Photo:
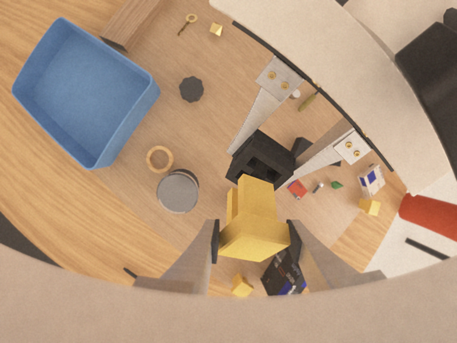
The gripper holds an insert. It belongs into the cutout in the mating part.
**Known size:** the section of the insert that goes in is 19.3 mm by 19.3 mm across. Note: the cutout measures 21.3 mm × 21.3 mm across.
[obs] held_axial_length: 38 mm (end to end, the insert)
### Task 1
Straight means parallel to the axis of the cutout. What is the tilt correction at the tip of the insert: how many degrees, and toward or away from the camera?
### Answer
6.6° away from the camera

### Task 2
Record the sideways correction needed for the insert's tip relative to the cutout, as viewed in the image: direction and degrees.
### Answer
Right, 13.3°

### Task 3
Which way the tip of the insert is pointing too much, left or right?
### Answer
It points too much to the left.

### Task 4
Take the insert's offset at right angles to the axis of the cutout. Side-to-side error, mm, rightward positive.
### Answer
-3.0 mm

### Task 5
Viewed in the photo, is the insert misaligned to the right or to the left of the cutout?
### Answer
Left

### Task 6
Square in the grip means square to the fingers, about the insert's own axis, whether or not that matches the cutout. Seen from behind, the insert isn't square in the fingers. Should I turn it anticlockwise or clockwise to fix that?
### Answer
anticlockwise
